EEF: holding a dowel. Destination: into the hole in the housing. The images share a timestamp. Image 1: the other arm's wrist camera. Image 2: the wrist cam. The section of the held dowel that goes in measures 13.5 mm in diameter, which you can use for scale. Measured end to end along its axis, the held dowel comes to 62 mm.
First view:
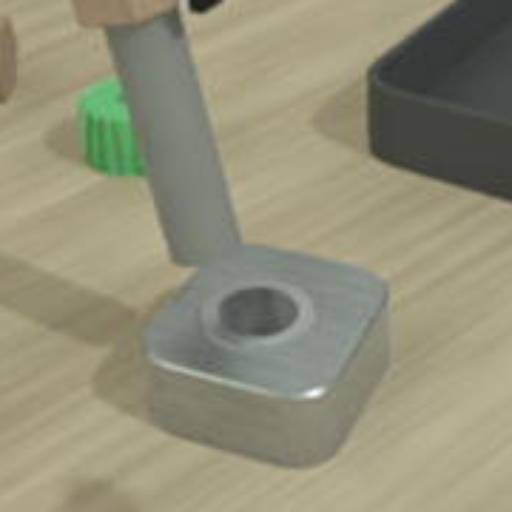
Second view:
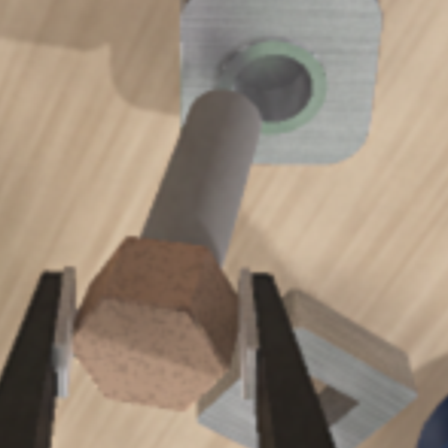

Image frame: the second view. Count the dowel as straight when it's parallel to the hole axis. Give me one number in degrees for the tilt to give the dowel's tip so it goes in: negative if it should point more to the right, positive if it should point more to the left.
+12°
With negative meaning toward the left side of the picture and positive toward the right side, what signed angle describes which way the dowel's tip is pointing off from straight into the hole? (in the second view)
+12°
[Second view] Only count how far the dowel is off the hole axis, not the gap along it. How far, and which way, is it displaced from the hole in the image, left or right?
10 mm left
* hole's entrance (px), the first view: (257, 311)
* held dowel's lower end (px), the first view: (205, 247)
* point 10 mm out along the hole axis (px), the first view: (254, 265)
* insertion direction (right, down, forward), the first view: [0.06, 0.92, 0.39]
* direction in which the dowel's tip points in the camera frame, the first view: [0.24, 0.92, 0.30]
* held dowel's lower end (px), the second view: (224, 121)
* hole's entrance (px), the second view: (273, 89)
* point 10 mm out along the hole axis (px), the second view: (277, 116)
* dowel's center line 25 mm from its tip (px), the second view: (198, 201)
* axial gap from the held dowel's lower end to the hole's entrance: 12 mm
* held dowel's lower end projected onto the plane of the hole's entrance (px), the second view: (222, 89)
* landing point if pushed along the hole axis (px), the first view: (209, 300)
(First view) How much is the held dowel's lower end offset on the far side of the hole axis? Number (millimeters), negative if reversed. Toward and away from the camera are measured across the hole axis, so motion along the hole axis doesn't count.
4
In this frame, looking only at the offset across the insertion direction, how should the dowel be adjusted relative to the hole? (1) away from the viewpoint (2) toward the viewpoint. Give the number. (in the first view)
2
